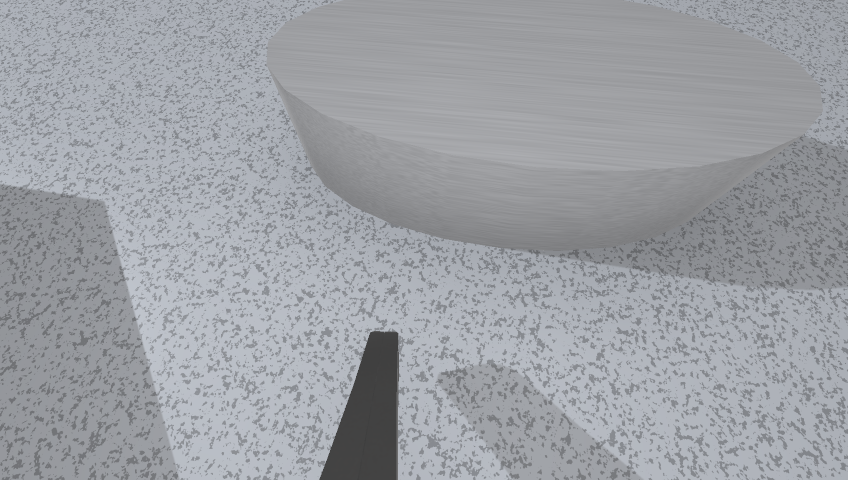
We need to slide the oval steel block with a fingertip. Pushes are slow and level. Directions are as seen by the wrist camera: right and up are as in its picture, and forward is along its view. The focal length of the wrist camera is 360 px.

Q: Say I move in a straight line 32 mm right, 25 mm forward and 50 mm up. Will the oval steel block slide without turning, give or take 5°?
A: Yes
